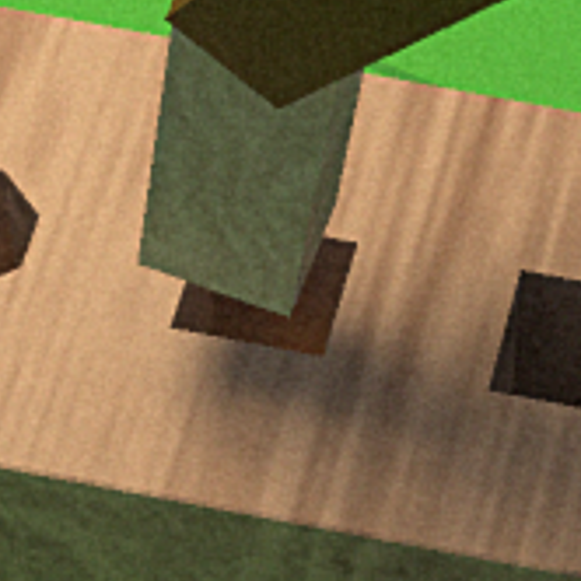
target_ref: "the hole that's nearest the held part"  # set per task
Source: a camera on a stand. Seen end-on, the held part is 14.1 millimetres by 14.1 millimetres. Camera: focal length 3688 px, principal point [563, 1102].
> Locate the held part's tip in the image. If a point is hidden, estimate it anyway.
[236, 239]
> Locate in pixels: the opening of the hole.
[264, 284]
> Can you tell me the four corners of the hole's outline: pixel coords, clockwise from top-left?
[207, 214], [358, 242], [323, 356], [169, 328]
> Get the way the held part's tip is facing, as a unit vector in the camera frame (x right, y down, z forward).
[-0.20, 0.46, 0.86]
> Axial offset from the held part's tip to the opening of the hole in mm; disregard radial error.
13.7 mm
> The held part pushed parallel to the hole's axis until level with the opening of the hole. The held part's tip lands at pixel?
[239, 343]
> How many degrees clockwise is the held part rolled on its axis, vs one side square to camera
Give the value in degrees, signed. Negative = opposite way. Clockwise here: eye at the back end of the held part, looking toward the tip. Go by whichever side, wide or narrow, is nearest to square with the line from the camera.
10
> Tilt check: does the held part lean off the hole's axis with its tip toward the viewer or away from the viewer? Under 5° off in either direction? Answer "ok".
ok
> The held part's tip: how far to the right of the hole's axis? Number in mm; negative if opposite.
-2.4
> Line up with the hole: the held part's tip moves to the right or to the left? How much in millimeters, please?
right, 2.4 mm
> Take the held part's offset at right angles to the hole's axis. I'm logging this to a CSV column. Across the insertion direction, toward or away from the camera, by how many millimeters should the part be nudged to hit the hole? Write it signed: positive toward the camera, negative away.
-7.2
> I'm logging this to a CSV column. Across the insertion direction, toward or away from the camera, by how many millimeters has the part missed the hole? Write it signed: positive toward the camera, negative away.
7.2
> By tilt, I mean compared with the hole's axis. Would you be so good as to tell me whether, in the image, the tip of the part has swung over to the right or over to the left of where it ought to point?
It has swung 8° over to the left.
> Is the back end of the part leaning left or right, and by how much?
Right, 8°
